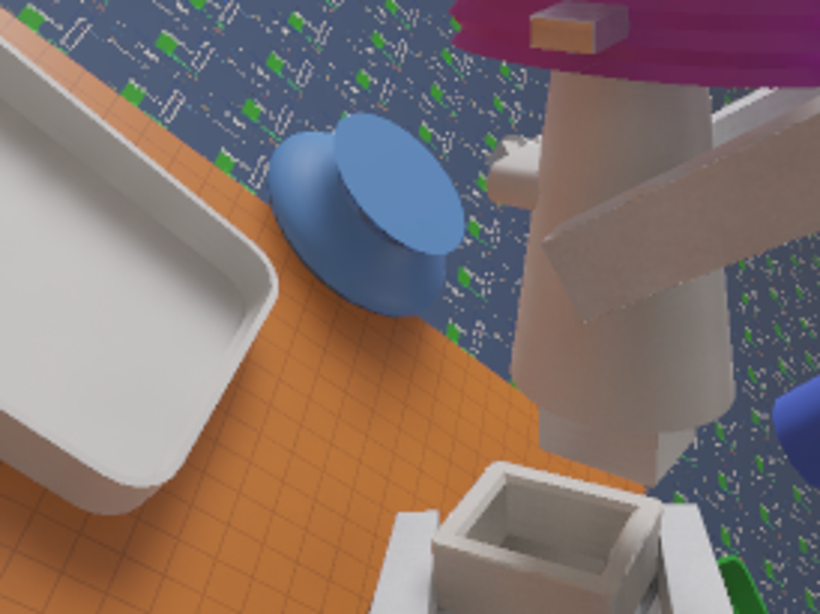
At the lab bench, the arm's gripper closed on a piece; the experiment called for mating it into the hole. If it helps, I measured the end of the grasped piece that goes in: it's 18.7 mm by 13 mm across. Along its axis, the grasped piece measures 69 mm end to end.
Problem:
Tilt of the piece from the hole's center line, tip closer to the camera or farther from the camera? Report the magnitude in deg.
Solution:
Farther, 2 deg
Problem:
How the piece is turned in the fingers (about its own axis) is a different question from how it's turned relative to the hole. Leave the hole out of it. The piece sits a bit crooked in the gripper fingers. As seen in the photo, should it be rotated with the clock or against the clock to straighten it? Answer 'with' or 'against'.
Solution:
against
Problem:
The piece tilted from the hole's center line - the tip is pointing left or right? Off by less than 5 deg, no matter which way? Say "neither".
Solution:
neither
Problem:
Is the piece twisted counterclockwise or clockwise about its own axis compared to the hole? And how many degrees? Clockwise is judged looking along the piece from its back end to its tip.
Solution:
Clockwise, 9 deg
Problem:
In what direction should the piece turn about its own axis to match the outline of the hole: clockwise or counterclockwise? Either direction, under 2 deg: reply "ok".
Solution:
Counterclockwise
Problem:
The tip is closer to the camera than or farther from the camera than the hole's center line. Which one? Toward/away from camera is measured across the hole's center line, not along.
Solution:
Farther
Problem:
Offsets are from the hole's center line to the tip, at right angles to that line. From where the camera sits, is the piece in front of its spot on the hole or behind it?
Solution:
behind
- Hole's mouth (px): [548, 520]
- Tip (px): [617, 446]
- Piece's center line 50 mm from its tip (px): [627, 91]
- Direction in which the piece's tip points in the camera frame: [0.06, 0.78, 0.62]
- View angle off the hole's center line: 52 deg
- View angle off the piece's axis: 54 deg
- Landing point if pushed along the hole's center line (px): [613, 507]
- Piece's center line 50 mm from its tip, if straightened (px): [635, 86]
